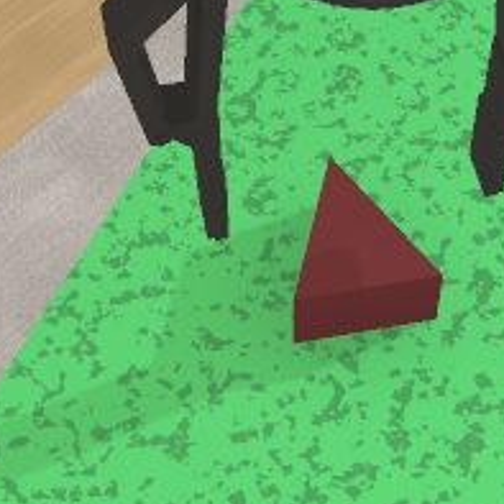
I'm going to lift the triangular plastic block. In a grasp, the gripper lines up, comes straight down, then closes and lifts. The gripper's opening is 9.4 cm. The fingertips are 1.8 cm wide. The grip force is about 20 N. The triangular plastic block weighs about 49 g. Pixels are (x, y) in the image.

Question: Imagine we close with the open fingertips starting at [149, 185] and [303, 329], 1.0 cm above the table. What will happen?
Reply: A finger hits the triangular plastic block on the way in.
